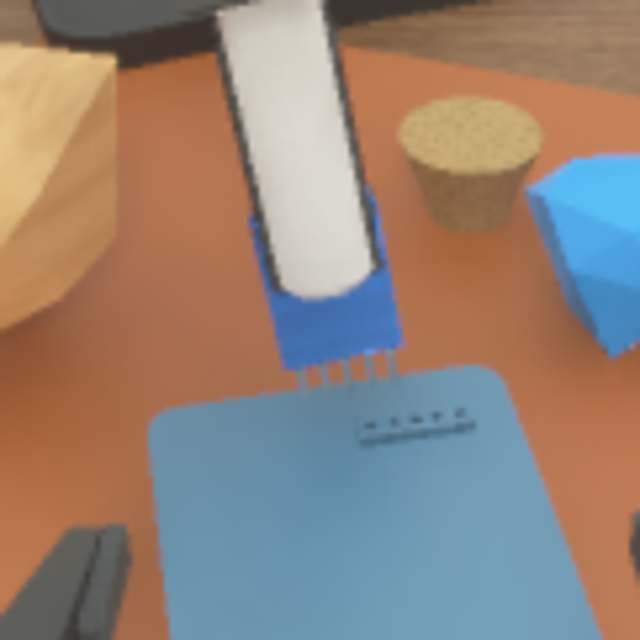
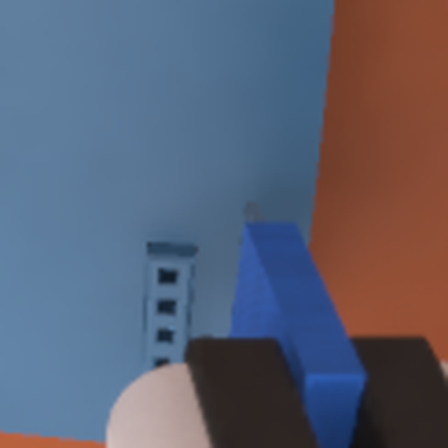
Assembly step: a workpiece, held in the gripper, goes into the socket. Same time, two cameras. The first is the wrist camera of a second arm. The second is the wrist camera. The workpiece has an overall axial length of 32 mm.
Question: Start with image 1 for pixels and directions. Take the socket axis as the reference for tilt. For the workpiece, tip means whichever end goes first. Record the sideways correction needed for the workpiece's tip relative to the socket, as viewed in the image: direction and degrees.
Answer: Left, 9°
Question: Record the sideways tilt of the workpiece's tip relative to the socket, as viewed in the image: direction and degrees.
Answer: Right, 9°
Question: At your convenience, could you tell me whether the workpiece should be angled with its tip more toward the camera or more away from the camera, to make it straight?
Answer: Away
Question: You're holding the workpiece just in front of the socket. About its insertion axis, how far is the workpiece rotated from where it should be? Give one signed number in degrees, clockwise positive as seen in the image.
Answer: +3°
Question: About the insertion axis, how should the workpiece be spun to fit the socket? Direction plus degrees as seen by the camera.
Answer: CCW 3°
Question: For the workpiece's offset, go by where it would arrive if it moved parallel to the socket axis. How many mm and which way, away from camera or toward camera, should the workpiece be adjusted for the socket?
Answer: 5.1 mm toward the camera.
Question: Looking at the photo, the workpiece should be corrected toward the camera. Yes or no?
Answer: Yes
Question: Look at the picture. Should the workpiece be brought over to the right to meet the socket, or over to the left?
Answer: right
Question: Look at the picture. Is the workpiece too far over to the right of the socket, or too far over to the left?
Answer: left
